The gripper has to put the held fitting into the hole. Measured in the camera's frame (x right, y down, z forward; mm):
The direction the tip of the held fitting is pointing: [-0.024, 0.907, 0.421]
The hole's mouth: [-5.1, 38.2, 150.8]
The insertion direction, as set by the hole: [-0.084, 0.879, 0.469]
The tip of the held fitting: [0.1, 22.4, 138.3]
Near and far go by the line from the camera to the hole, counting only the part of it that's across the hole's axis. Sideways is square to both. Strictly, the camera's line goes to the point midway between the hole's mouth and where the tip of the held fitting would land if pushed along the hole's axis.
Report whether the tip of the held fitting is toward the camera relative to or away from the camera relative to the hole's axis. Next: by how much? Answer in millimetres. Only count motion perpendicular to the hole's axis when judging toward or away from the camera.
Toward, 3.5 mm

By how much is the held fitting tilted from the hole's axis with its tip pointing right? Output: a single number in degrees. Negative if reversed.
4

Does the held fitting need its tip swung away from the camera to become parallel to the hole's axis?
Yes

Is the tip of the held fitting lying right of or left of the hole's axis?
Right
